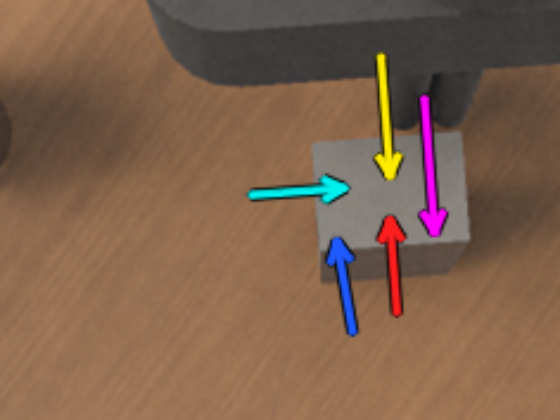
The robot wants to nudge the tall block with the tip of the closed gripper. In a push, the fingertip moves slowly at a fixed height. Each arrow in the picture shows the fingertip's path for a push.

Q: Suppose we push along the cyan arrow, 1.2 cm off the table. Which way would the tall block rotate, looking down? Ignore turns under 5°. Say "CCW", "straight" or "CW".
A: CW
